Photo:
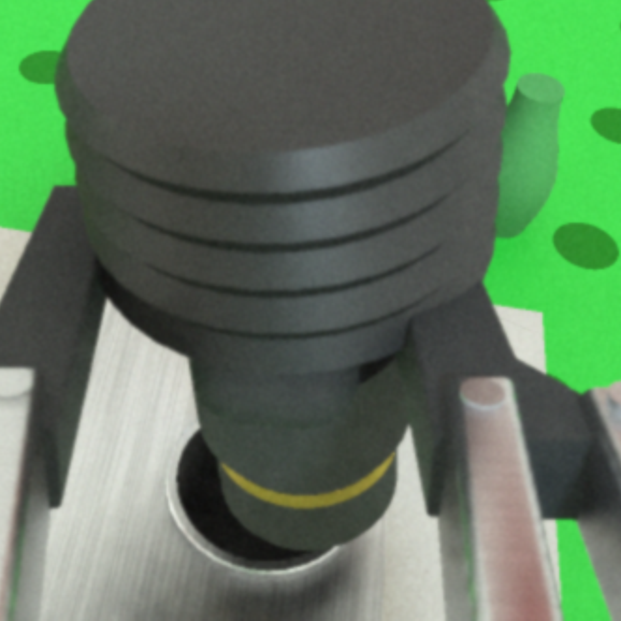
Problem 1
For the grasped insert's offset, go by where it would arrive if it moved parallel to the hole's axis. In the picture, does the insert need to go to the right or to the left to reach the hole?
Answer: It needs to go to the left.
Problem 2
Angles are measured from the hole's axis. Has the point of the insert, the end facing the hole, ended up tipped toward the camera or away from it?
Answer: Toward the camera
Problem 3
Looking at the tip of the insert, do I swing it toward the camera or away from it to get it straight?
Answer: Away
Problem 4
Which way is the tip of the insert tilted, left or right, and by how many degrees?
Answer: Right, 9 degrees
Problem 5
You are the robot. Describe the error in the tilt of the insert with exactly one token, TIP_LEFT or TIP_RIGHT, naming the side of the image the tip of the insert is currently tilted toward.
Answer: TIP_RIGHT
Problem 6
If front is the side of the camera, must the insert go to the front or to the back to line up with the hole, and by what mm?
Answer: To the back, 4.1 mm.
